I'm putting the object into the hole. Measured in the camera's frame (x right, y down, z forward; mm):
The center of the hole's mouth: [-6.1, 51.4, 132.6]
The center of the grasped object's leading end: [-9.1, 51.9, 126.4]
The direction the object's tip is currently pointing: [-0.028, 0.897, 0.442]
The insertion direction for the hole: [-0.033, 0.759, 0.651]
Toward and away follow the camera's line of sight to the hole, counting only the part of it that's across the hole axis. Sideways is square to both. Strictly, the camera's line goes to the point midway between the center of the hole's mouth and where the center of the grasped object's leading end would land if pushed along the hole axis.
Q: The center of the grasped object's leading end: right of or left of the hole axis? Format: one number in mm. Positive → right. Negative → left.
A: -3.4

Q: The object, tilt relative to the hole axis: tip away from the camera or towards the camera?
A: Towards

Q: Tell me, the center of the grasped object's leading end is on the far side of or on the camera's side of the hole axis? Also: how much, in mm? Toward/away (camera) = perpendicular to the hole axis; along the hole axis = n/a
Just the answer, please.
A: 4.9 mm to the camera's side

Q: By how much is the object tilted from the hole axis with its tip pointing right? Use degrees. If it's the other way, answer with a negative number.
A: -1
